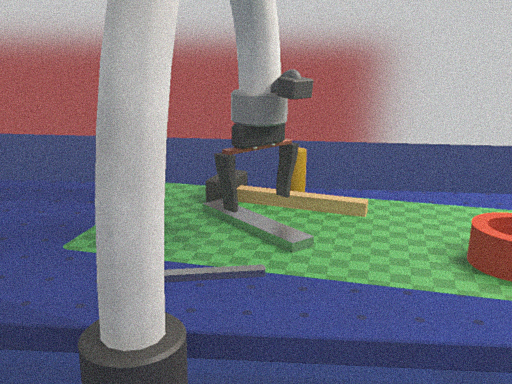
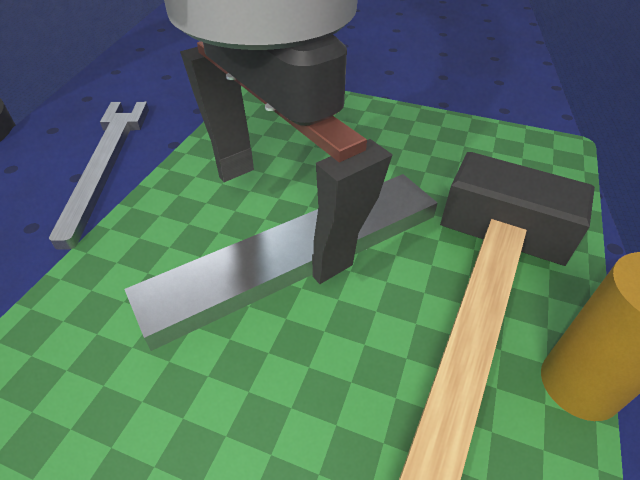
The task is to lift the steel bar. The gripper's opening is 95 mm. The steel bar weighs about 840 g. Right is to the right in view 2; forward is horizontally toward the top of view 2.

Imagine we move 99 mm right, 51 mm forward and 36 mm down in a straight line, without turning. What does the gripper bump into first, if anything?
The mallet
